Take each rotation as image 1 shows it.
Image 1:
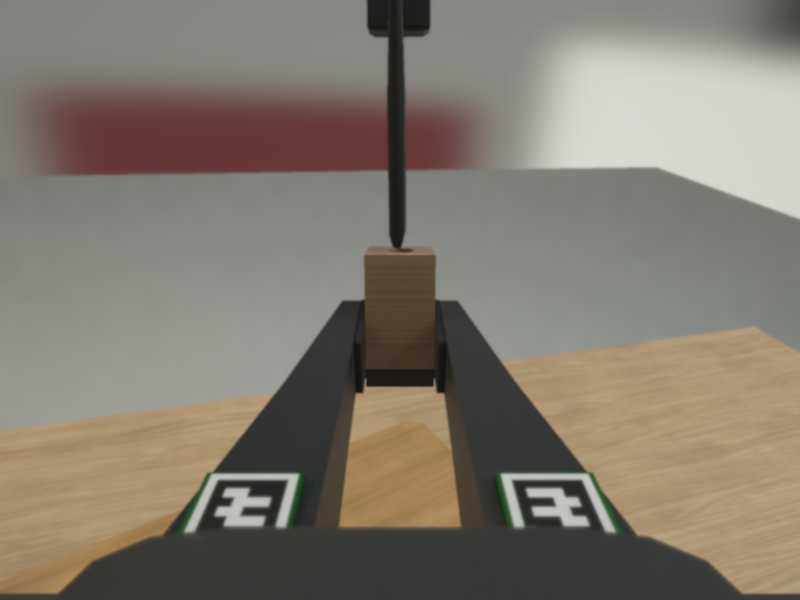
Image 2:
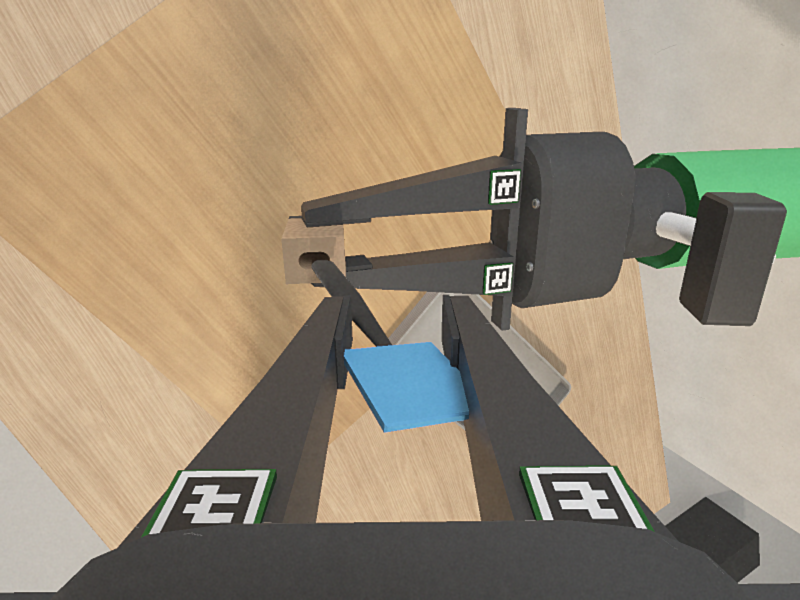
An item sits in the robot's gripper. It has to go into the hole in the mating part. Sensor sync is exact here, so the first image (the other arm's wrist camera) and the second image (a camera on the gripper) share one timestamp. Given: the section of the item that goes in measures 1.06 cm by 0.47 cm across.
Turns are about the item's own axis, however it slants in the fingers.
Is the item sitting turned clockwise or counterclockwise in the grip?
Clockwise
